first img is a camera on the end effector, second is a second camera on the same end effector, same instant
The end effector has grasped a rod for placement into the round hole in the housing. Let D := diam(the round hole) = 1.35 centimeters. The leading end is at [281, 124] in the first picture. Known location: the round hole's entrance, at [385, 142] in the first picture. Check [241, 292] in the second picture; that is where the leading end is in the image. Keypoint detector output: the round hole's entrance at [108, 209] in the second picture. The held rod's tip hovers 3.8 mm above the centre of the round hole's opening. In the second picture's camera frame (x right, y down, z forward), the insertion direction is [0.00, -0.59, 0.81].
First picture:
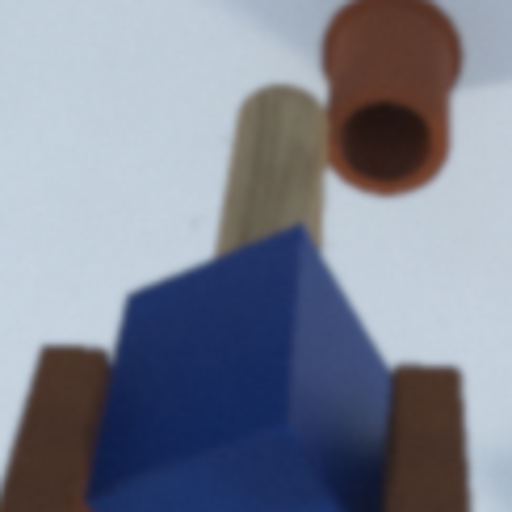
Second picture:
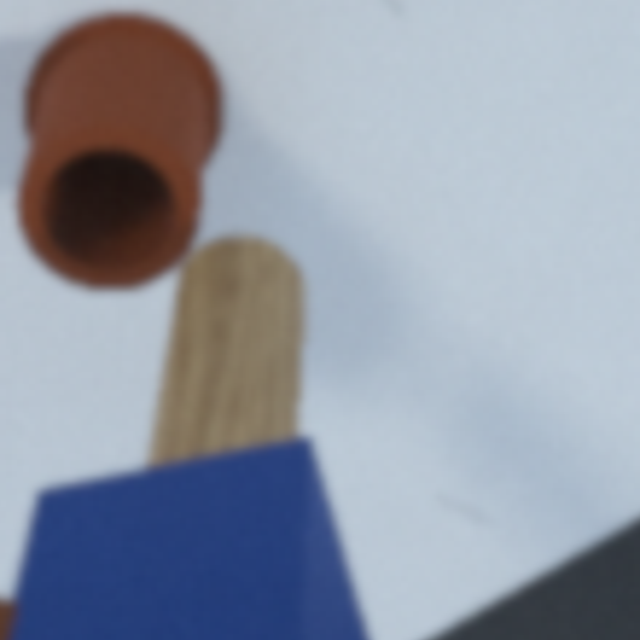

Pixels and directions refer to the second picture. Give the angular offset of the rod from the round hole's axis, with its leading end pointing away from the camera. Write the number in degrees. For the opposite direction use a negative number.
-1
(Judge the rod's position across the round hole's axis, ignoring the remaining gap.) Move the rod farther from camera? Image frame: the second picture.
No
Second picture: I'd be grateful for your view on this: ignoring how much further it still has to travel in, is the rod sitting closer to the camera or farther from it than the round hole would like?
farther
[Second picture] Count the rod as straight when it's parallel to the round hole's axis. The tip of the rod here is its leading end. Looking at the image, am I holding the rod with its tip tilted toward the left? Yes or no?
No
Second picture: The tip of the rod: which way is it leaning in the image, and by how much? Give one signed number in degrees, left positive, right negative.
-3°
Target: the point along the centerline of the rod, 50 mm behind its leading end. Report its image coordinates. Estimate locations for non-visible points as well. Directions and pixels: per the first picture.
[257, 349]
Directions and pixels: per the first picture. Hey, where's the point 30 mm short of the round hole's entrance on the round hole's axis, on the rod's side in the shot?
[376, 267]
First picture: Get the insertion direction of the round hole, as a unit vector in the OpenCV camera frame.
[0.09, -0.61, 0.78]
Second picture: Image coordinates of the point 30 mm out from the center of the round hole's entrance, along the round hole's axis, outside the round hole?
[86, 358]
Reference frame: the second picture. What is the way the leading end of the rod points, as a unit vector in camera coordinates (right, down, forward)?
[0.05, -0.60, 0.80]
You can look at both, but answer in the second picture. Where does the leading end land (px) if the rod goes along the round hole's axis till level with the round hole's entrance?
[241, 275]
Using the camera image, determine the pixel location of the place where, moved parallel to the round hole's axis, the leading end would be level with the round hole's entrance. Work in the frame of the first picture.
[284, 111]
